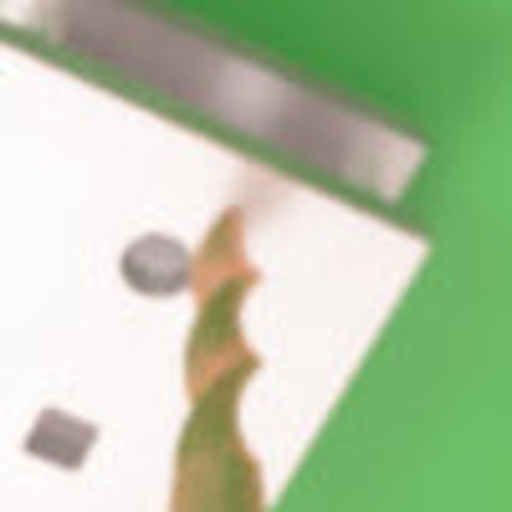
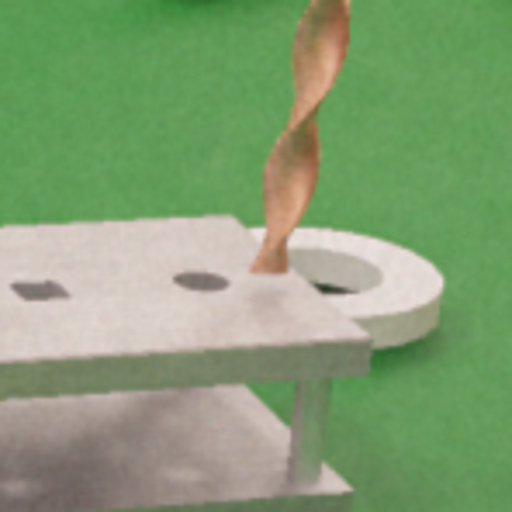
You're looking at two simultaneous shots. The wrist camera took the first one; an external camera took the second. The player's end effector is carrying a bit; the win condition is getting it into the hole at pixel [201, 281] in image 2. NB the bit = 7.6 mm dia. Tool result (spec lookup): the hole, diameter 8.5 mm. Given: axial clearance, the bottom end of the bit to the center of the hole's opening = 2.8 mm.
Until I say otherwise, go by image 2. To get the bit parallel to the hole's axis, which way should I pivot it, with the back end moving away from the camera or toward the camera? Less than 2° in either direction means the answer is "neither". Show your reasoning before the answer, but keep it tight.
Leading end at (268, 271)
30 mm back along its center line: (315, 66)
If it were straight, that would be at (291, 66)
The difference has a component of 3.4 px away from the camera
At about 2.05 px/mm, that's 3.4 / 2.05 = 1.7 mm
Its back end leans asin(1.7 / 30) = 3° that way, so its leading end points toward the camera
Final answer: Toward
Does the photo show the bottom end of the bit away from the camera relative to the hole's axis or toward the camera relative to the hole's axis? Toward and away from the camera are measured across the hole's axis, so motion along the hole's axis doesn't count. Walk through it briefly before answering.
Image 2: leading end at (268, 271), hole at (201, 281)
Image 1: leading end at (229, 237), hole at (157, 266)
Let g be the gap along the axis, d the offset away from image 2's camera, and s the offset to the right in image 2
s ≈ 9.4 mm
In image 2 it looks 2.3 mm out along the axis: 0.94 g + 0.33 d = 2.3
In image 1 it looks 6.7 mm across the axis (right is positive): -0.77 d + 0.64 s = 6.7
Solving: g = 2.8 mm, d = -0.9 mm
Final answer: Toward
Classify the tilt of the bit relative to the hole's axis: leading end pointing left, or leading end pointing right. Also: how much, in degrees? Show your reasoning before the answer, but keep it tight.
Leading end at (268, 271)
30 mm back along its center line: (315, 66)
If it were straight, that would be at (291, 66)
The difference has a component of 23.7 px right
At about 7.21 px/mm, that's 23.7 / 7.21 = 3.3 mm
Its back end leans asin(3.3 / 30) = 6° that way, so its leading end points left
Final answer: 6° left
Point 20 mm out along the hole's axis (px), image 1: (135, 368)
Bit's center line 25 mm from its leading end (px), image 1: (224, 342)
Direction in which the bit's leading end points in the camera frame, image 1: [-0.07, -0.27, 0.96]
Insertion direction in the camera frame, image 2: [-0.05, 0.88, 0.48]
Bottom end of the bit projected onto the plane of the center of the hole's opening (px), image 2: (266, 290)
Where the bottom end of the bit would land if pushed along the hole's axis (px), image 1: (231, 224)
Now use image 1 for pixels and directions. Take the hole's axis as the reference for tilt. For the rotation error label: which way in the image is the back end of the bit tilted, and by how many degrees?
Right, 2°
